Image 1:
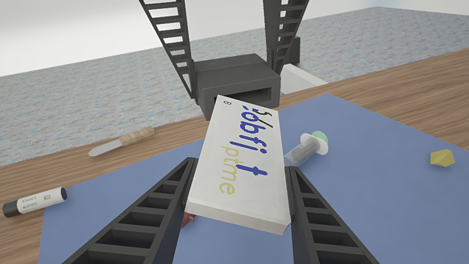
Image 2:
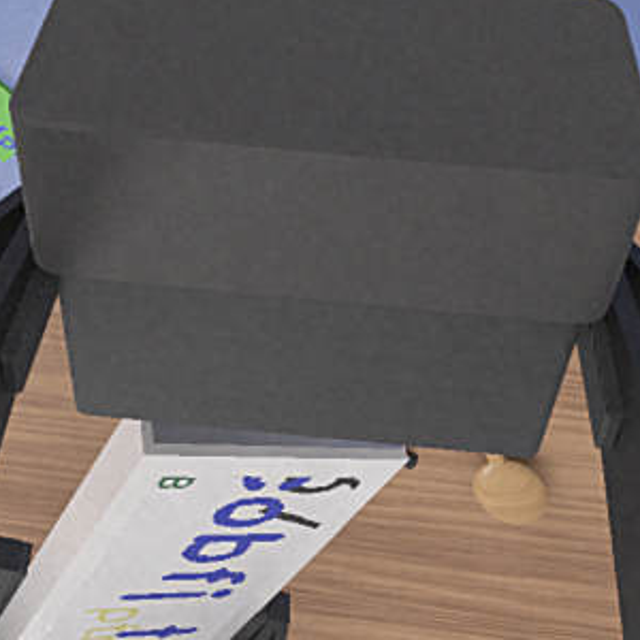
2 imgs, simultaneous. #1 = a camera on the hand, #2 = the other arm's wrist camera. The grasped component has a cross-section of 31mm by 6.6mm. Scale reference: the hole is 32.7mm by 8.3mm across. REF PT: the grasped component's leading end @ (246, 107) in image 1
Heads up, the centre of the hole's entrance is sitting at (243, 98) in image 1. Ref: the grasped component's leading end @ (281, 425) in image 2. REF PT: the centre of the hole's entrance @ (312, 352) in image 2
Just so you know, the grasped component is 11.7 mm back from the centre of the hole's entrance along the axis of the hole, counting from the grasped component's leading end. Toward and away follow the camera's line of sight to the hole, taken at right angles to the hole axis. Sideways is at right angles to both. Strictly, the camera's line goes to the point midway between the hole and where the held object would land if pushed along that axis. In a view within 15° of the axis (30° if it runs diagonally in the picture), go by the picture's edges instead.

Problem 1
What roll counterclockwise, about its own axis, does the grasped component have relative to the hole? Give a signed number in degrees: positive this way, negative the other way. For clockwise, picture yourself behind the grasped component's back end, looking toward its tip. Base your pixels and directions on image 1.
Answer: -17
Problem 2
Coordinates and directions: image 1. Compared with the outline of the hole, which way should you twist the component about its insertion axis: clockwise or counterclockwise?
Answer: Twist it counterclockwise.
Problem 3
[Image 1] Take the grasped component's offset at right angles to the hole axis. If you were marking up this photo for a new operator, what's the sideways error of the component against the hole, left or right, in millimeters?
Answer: Left, 1.7 mm
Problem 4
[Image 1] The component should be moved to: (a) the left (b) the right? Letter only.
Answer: b
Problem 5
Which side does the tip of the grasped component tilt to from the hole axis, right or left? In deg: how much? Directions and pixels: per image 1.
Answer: 18 degrees right
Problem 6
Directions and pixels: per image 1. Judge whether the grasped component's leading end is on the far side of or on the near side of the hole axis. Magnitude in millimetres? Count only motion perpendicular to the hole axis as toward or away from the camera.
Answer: 2.3 mm to the near side
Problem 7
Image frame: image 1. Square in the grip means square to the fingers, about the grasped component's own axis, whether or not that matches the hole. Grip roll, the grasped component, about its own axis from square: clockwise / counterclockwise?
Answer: clockwise
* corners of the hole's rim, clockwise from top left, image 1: (213, 97), (271, 86), (271, 100), (215, 110)
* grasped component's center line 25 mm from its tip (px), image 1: (244, 135)
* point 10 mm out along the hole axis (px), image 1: (250, 107)
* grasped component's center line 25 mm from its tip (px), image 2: (197, 528)
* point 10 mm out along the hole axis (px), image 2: (307, 409)
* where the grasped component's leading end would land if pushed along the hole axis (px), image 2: (285, 358)
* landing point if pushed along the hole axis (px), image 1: (239, 97)
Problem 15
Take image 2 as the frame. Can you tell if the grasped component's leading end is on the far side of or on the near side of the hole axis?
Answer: near side
